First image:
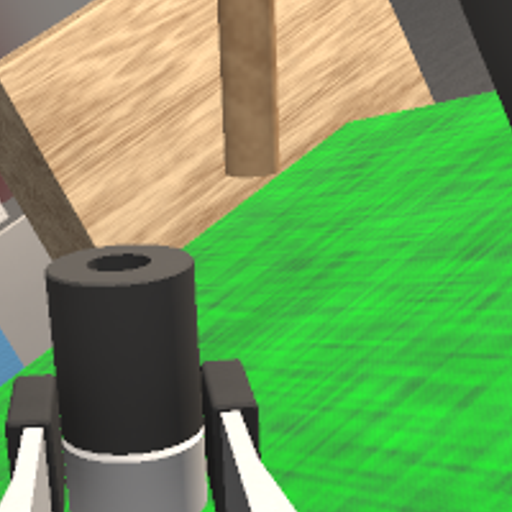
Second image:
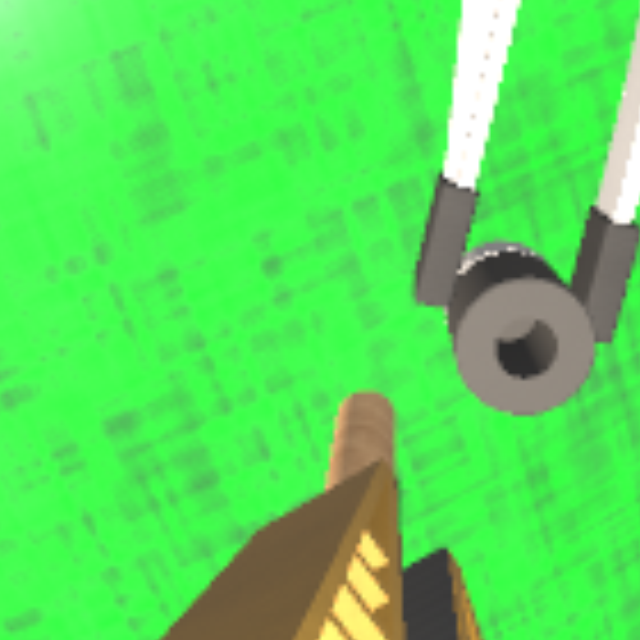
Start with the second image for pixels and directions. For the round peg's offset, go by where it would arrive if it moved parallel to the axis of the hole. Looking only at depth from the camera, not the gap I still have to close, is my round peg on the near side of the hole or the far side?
It's on the far side.
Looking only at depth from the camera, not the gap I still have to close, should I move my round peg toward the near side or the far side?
Toward the near side.
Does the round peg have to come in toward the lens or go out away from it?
in
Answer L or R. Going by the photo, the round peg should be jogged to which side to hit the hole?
R
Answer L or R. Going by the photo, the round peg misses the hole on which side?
L
